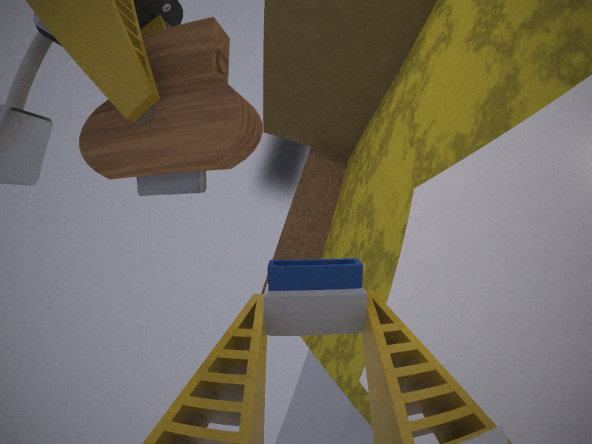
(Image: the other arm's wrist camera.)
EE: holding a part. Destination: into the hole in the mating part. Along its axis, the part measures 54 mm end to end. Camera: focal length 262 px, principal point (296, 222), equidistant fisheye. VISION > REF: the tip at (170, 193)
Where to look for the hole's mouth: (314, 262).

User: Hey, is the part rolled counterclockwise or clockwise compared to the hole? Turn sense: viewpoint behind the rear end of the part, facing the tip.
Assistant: Clockwise
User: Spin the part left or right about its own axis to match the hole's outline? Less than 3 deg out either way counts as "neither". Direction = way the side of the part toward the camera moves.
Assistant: Right
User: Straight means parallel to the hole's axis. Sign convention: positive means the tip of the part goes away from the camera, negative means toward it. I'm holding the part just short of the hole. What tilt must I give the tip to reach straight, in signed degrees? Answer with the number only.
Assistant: -5.2
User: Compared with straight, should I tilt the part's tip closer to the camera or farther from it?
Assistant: Closer to the camera.
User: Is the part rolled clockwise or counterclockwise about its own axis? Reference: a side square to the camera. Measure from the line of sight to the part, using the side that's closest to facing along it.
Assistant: Clockwise
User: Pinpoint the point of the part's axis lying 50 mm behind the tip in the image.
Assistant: (171, 48)
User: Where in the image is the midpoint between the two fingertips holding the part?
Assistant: (172, 124)
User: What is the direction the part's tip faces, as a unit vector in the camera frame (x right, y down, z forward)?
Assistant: [0.02, 0.98, 0.21]
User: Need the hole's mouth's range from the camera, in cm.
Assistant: 8.3 cm
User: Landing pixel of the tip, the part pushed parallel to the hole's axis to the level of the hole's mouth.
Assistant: (175, 262)
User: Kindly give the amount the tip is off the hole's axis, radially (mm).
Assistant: 46.5 mm
